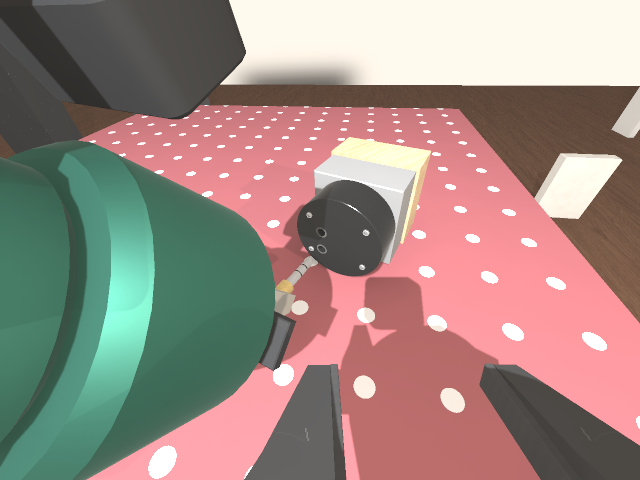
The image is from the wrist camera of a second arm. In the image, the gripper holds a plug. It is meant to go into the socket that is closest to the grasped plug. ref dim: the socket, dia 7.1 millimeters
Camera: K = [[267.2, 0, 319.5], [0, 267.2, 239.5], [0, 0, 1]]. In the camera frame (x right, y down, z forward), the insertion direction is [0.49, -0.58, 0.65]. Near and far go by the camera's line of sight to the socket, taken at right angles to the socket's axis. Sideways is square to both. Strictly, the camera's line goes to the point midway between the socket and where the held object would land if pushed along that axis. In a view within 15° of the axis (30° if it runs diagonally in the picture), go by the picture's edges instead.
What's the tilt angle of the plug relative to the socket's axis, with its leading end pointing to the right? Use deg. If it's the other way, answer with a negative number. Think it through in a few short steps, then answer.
Leading end at (310, 260)
30 mm back along its center line: (287, 285)
If it were straight, that would be at (288, 286)
The difference has a component of 1.6 px to the left
At about 1.41 px/mm, that's 1.6 / 1.41 = 1.1 mm
Its back end leans asin(1.1 / 30) = 2° that way, so its leading end points to the right
Final answer: 2
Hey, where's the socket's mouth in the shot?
(321, 249)
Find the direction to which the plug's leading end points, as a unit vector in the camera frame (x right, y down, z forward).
[0.51, -0.55, 0.66]
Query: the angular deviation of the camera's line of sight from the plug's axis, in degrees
53
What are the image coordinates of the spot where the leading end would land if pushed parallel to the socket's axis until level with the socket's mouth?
(321, 246)
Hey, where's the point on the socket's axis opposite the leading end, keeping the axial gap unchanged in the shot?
(310, 262)
